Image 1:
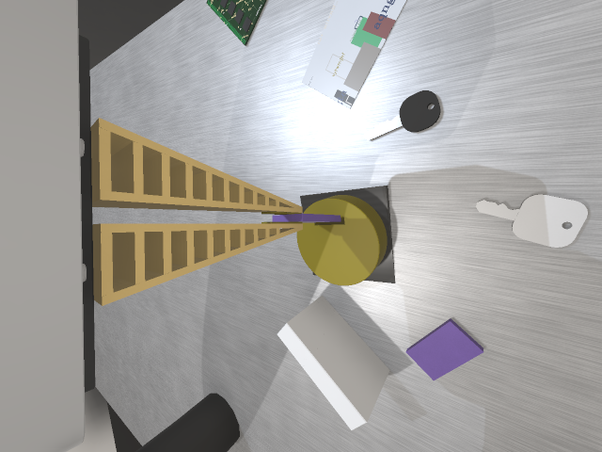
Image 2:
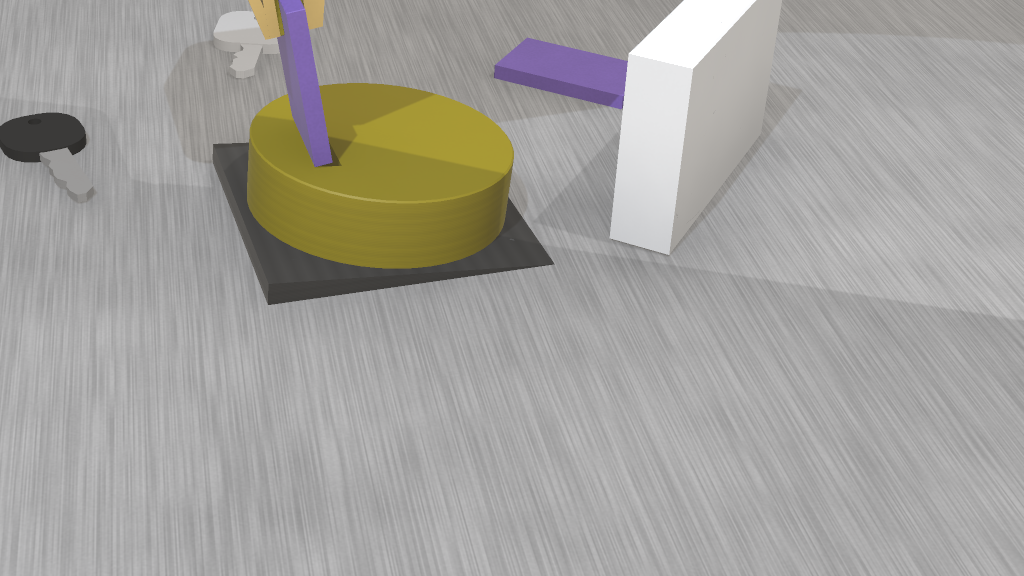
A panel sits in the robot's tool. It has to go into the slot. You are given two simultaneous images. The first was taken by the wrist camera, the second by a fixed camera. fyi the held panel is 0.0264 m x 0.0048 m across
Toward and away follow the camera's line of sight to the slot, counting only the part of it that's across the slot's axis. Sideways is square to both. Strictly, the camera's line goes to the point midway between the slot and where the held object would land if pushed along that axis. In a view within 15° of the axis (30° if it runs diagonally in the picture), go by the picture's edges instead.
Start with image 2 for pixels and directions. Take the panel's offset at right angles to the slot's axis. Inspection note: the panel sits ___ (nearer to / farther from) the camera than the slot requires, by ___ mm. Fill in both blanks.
Nearer to, 2 mm
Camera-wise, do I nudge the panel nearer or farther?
farther
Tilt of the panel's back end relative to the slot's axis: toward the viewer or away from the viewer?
toward
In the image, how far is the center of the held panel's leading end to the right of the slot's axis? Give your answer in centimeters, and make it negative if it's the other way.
-0.2
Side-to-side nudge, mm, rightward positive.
2 mm
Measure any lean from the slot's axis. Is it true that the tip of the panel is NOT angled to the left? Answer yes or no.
yes
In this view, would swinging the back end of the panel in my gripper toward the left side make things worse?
Yes
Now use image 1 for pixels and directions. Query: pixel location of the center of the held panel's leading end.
(326, 219)
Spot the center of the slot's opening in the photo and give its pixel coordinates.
(328, 221)
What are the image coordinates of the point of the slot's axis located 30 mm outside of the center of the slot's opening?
(308, 231)
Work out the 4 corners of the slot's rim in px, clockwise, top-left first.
(313, 218), (344, 217), (344, 224), (314, 225)
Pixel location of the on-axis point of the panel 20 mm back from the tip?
(310, 218)
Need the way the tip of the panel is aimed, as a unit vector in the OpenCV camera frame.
[0.64, -0.01, 0.77]
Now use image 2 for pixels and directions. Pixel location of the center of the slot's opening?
(319, 143)
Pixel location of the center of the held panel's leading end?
(312, 139)
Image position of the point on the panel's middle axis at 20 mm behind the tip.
(300, 76)
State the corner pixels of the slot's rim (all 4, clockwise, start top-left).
(298, 121), (317, 120), (341, 165), (321, 166)
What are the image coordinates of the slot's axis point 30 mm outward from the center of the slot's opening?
(327, 39)
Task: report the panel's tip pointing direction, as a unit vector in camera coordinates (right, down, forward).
[0.07, 0.77, 0.64]
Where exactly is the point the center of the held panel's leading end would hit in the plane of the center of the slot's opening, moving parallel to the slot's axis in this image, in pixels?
(311, 144)
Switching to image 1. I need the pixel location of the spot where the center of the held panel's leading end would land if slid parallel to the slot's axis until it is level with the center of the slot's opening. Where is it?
(327, 218)
